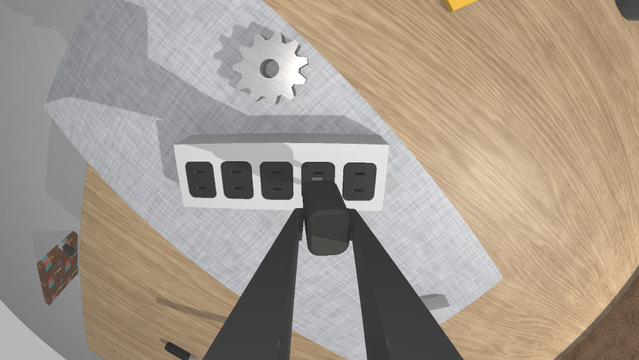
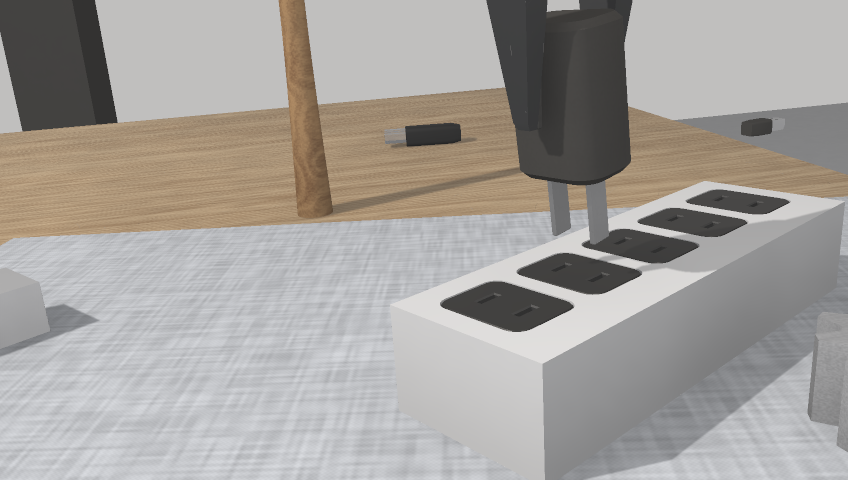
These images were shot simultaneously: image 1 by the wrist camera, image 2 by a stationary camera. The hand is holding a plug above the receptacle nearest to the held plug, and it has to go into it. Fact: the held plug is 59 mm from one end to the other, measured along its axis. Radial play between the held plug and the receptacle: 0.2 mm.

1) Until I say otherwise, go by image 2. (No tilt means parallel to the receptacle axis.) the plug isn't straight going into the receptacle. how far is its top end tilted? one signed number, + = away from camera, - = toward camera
-5°
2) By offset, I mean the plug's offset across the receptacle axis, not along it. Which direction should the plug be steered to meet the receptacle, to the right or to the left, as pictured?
It should be steered to the left.
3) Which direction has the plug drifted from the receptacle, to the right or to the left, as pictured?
It has drifted to the right.
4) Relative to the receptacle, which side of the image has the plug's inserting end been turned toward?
Right
